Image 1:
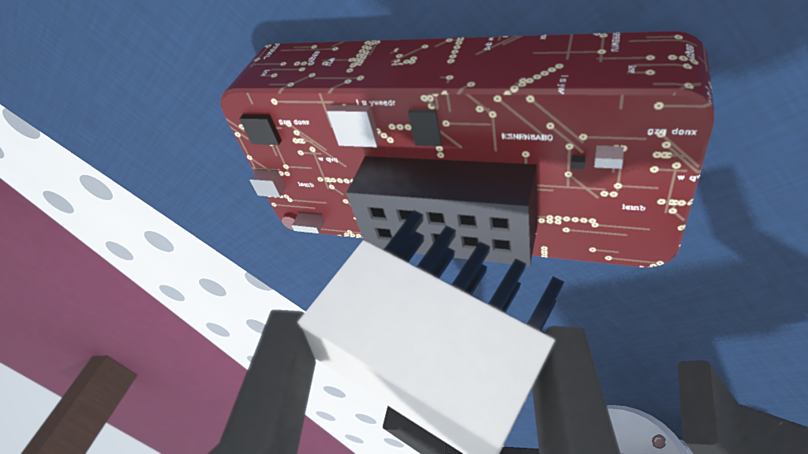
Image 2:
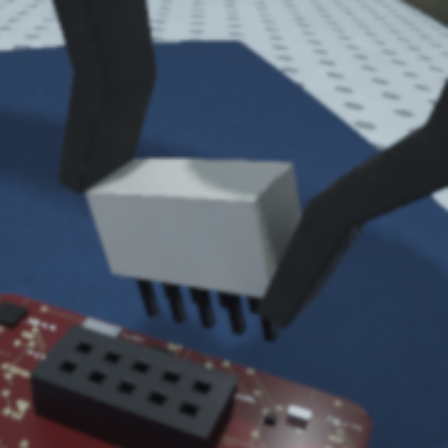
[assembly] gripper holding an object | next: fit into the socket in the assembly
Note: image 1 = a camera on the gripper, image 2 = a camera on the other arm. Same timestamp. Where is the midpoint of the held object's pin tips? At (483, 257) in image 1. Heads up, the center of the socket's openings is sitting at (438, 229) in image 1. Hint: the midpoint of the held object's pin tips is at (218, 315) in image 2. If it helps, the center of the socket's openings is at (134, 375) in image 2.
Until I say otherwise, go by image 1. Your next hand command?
Tilt the object's tail end 15° right and 7° closer to the camera, pivoting on its leading end. Roll it 11° counterclockwise, as seen from its tail end. Shift the object 11.8 mm left and 15.4 mm farther from the camera. Then guide it straight in.
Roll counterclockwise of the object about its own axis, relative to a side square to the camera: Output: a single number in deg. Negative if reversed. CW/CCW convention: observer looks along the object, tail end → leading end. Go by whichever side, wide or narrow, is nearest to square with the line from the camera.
+13
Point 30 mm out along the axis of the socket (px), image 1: (404, 328)
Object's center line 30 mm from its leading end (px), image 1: (408, 374)
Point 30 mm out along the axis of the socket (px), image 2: (136, 272)
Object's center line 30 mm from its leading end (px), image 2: (189, 197)
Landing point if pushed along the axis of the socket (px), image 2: (212, 367)
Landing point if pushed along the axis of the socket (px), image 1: (497, 203)
